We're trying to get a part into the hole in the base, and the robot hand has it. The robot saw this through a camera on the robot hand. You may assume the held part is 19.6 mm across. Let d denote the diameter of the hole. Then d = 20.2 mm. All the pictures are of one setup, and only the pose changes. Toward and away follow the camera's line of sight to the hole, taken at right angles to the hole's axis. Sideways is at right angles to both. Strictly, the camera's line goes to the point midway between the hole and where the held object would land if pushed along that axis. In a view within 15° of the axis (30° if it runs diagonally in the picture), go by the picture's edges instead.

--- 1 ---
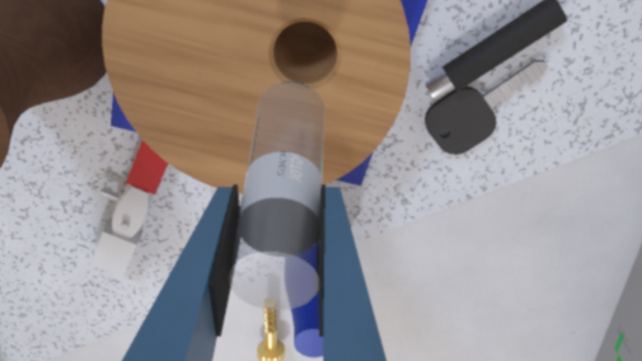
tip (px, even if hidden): (291, 109)
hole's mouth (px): (305, 55)

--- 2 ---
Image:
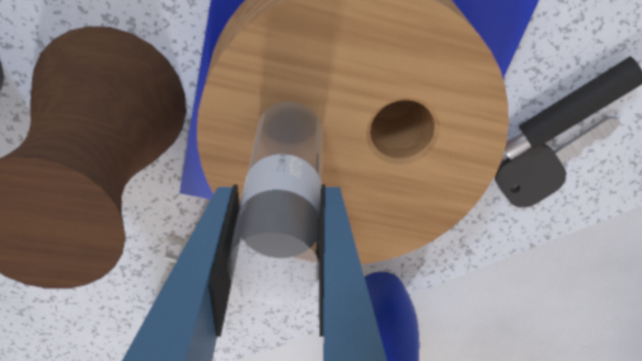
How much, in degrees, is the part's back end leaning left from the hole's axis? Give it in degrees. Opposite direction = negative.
3.4
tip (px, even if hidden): (290, 130)
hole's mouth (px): (403, 132)

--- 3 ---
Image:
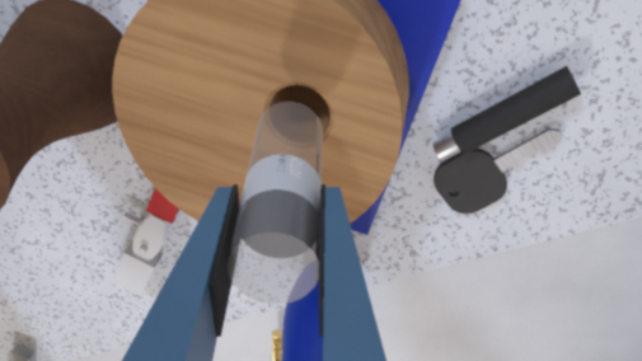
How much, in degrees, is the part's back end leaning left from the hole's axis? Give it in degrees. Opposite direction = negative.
-8.7
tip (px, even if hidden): (290, 130)
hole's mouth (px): (298, 116)

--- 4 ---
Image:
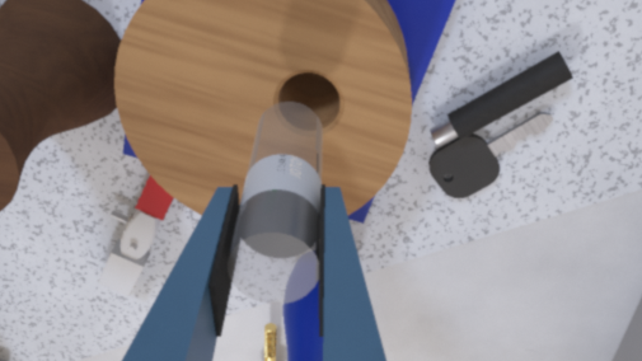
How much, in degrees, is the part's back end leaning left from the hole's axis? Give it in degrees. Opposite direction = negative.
-3.5
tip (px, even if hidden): (290, 130)
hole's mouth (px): (308, 104)

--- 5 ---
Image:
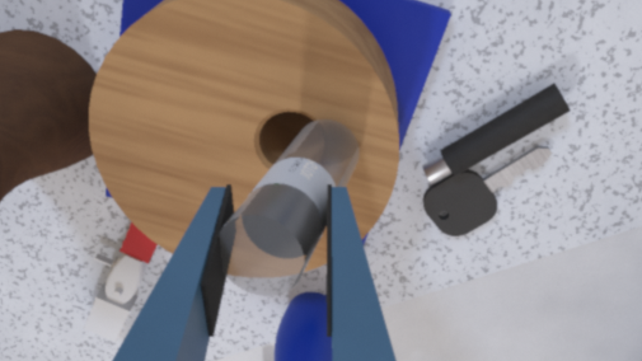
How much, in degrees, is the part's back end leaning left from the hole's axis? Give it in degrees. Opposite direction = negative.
9.4
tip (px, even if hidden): (328, 149)
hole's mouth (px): (291, 144)

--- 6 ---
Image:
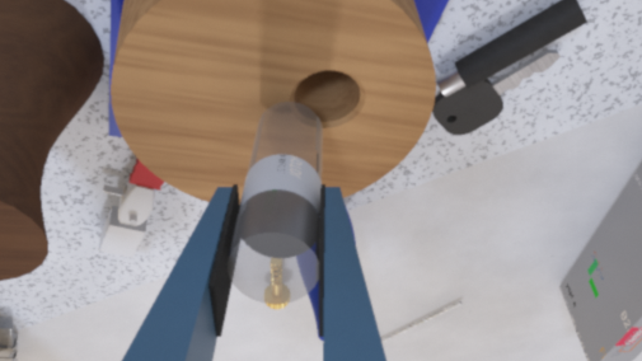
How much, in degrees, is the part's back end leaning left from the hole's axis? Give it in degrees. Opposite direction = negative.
4.6
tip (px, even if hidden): (290, 130)
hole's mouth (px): (327, 100)
